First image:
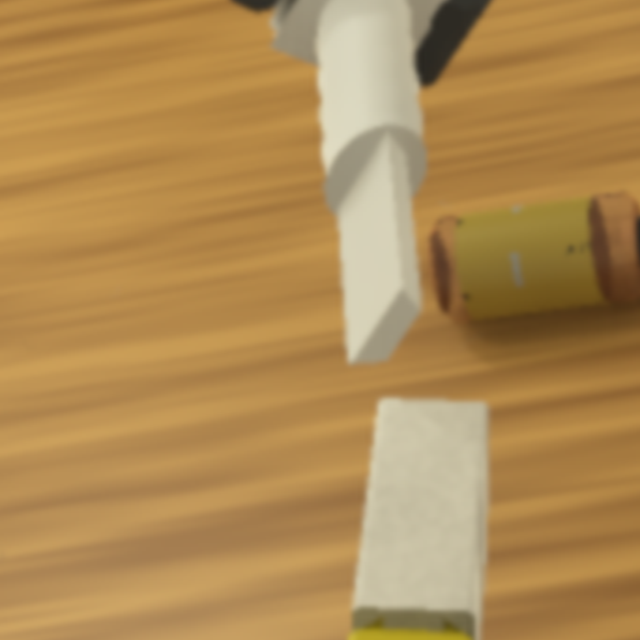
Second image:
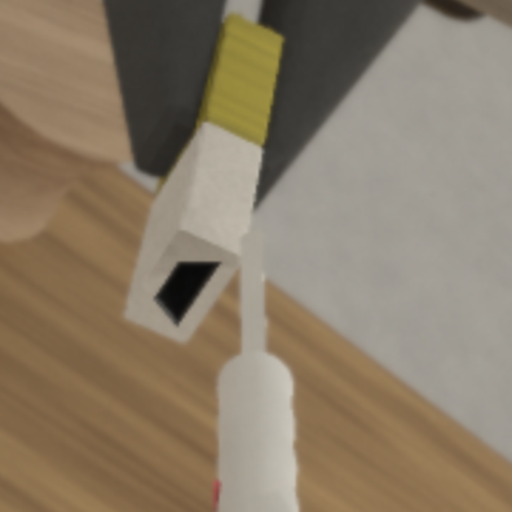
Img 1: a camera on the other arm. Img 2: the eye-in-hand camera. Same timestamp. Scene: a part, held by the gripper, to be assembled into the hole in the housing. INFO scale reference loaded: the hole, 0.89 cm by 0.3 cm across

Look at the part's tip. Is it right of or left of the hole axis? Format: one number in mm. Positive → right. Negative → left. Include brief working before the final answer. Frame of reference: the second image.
Tip at [251, 254], hole at [182, 288]
Gap along the axis ≈ 2.9 mm
Pushed straight in, it lands at [255, 234]
Its miss has a component of 61.2 px right
Scale that way ≈ 10.4 px/mm
Offset = 61.2 / 10.4 = 5.9 mm
Answer: 5.9
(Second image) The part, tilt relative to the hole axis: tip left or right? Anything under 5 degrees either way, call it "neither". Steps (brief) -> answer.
Tip at [251, 254]
20 mm back along its center line: [255, 418]
If it were straight, that would be at [225, 408]
The difference has a component of 32.1 px right
At about 11.89 px/mm, that's 32.1 / 11.89 = 2.7 mm
Its back end leans asin(2.7 / 20) = 8° that way, so its tip points left
Answer: left
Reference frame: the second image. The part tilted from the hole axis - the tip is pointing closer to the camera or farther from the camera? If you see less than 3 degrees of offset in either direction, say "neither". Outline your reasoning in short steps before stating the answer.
Tip at [251, 254]
20 mm back along its center line: [255, 418]
If it were straight, that would be at [225, 408]
The difference has a component of 6.0 px farther from the camera
At about 8.26 px/mm, that's 6.0 / 8.26 = 0.7 mm
Its back end leans asin(0.7 / 20) = 2° that way, so its tip points closer to the camera
Answer: neither
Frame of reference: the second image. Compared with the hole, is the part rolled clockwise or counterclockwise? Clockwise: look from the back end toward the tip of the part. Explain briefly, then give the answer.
Across its tip, its midline runs from [240, 254] to [263, 253]
Matched to the hole, that would run from [241, 250] to [261, 257]
So it's rolled about 28° counterclockwise
Answer: counterclockwise
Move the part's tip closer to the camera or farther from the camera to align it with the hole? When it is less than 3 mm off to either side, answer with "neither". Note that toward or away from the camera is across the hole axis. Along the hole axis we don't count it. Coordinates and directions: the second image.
farther
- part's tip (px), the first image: [389, 331]
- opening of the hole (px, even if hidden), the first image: [434, 475]
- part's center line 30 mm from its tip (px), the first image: [366, 67]
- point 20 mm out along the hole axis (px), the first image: [452, 282]
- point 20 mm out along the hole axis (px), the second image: [149, 438]
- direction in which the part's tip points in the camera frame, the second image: [-0.07, -0.67, 0.74]
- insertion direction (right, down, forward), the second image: [0.05, -0.62, 0.78]
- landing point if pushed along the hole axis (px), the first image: [385, 361]
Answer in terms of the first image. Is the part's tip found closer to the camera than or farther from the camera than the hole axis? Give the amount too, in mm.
closer, 9.6 mm
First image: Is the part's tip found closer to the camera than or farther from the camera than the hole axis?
closer
